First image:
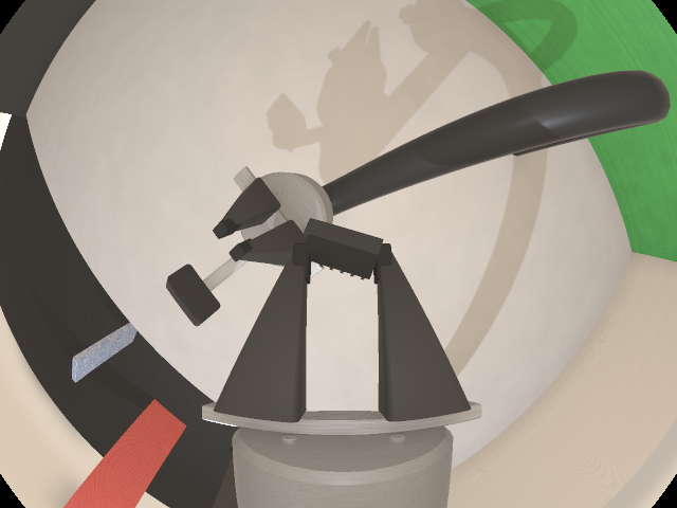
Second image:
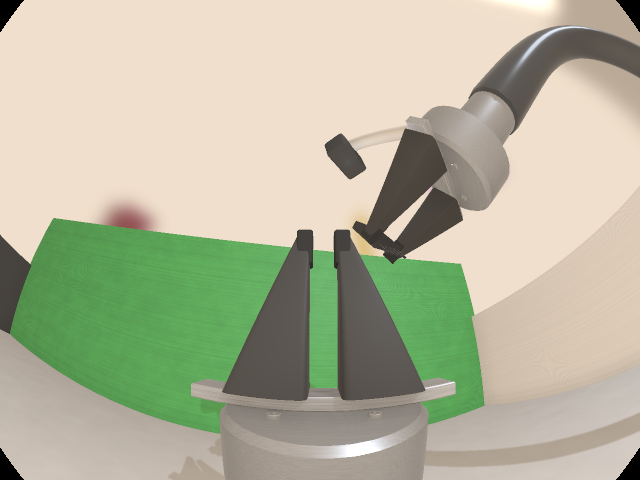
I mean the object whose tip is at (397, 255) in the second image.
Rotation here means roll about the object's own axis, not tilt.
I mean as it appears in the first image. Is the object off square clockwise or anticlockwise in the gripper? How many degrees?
clockwise, 18 deg

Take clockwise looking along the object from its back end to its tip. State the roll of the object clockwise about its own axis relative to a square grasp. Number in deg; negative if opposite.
18
